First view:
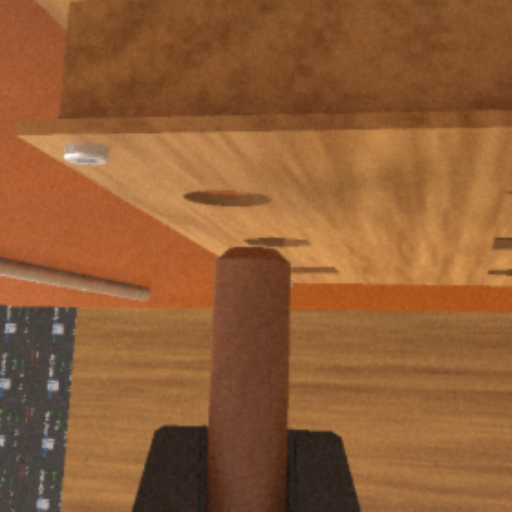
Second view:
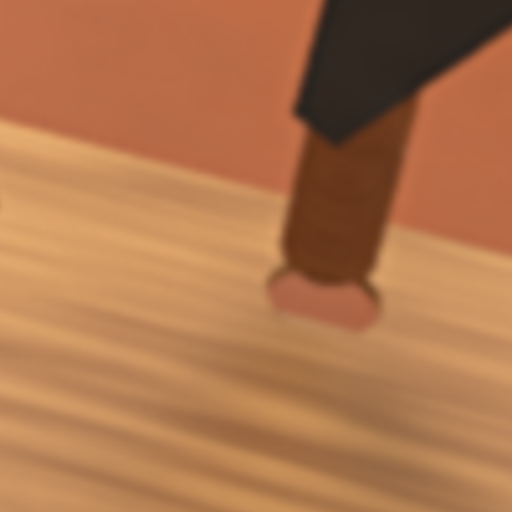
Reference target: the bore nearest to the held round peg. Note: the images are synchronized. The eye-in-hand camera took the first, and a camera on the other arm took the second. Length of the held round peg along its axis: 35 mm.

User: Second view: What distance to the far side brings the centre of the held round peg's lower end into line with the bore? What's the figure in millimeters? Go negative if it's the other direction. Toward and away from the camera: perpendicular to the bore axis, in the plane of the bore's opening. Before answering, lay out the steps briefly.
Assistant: The second view: tip at (324, 265), bore at (324, 296)
The first view: tip at (253, 250), bore at (227, 198)
Let g be the gap along the axis, d the offset away from the second view's camera, and s the offset to the right in the second view
s ≈ -0.7 mm
In the second view it looks 3.0 mm out along the axis: 0.78 g + 0.62 d = 3.0
In the first view it looks 3.5 mm across the axis (right is positive): -0.97 d - 0.24 s = 3.5
Solving: g = 6.6 mm, d = -3.4 mm
So: 3.4
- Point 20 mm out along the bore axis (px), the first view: (221, 358)
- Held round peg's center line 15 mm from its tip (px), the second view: (354, 143)
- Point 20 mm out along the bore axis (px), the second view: (363, 137)
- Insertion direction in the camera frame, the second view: [-0.11, 0.80, 0.60]
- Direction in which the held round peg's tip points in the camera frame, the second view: [-0.11, 0.80, 0.60]
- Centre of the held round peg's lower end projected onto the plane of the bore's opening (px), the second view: (312, 316)
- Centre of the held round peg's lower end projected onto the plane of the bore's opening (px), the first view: (254, 199)
